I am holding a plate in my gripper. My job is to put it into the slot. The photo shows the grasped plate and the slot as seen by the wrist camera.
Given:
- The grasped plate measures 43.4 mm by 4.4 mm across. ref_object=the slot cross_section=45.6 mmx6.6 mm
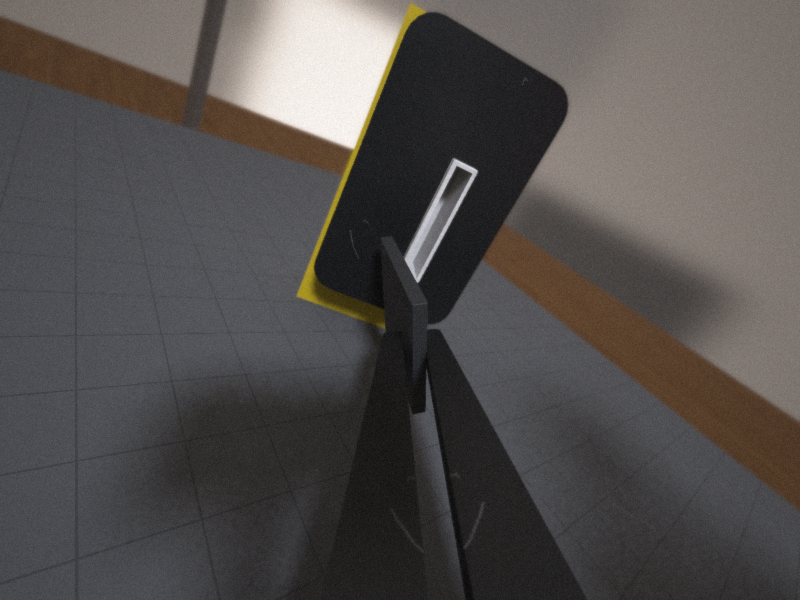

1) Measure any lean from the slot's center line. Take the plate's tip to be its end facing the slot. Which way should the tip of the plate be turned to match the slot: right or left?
Right
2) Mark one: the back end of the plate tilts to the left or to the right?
right
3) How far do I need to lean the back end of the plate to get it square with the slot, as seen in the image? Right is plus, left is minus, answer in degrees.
-9°
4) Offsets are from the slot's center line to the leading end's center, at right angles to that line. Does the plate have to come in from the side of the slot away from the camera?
Yes
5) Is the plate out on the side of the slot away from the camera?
Yes
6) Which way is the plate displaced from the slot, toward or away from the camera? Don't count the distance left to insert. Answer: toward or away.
away
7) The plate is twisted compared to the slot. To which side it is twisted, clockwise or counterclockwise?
Counterclockwise
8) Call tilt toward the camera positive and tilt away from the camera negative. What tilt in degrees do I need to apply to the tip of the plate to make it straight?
-7°
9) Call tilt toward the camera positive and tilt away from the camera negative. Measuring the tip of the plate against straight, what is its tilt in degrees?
+7°
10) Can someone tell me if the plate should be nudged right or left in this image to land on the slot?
It should be nudged right.
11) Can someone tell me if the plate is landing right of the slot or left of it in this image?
It's landing left of it.
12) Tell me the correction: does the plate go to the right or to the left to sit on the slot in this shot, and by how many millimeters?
To the right, 22.3 millimeters
